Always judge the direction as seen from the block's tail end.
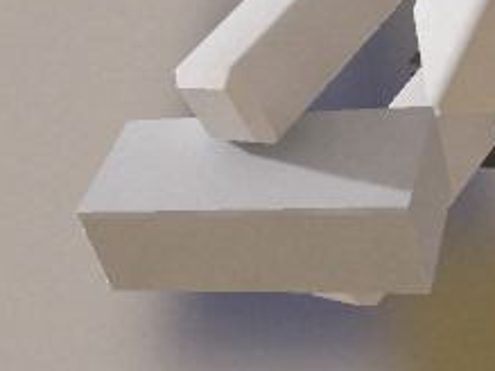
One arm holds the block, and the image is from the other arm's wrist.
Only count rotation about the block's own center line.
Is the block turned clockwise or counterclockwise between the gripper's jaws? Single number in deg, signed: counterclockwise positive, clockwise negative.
14
